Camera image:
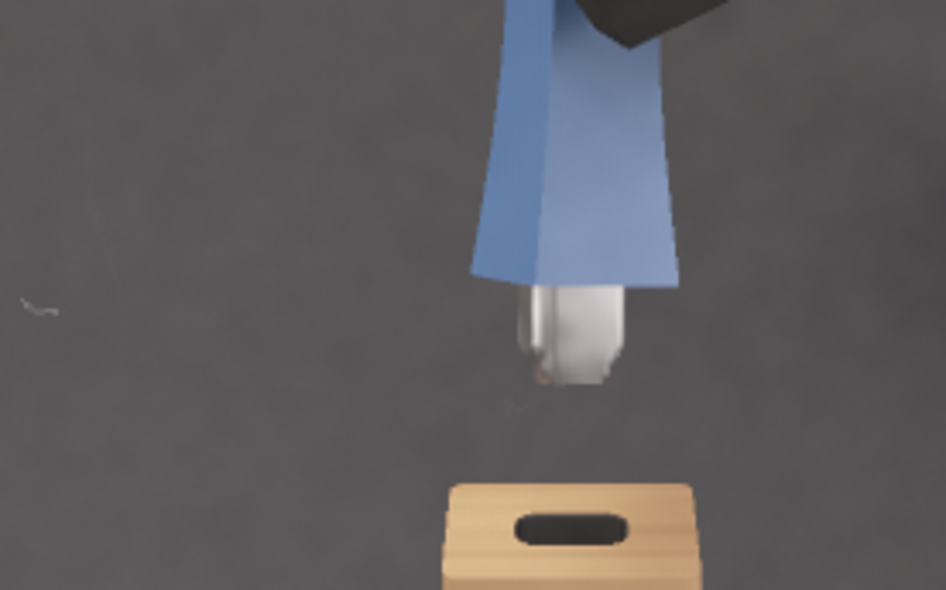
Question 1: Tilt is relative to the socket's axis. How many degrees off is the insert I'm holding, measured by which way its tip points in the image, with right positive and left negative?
-1.8°
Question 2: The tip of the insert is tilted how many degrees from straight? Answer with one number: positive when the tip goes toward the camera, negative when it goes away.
+16.3°
